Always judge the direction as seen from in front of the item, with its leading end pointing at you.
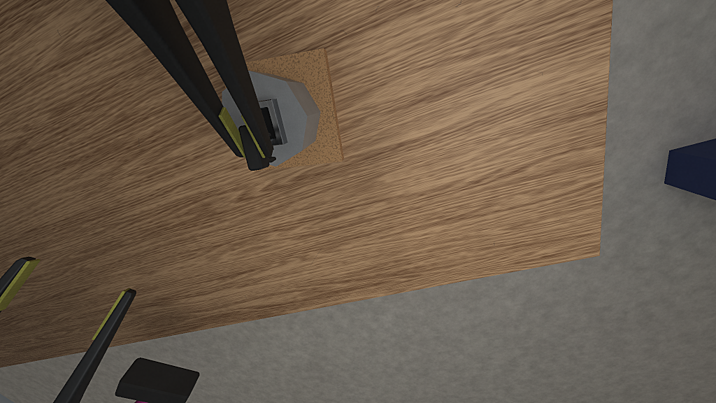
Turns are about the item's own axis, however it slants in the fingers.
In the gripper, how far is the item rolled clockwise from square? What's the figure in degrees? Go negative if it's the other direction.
8

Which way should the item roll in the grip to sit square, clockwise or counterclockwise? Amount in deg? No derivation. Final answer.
8 degrees counterclockwise
